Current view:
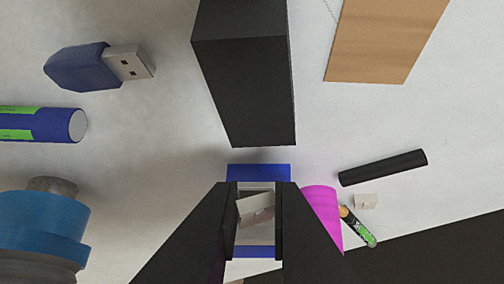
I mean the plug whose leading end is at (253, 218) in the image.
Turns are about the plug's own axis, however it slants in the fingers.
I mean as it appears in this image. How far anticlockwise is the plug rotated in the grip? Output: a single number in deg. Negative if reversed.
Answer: 20
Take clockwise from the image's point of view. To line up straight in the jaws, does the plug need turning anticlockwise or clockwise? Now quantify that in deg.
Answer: 20° clockwise
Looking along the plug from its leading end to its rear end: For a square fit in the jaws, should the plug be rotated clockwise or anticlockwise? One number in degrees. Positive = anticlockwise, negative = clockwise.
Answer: 20
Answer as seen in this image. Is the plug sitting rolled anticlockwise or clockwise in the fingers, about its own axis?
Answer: anticlockwise
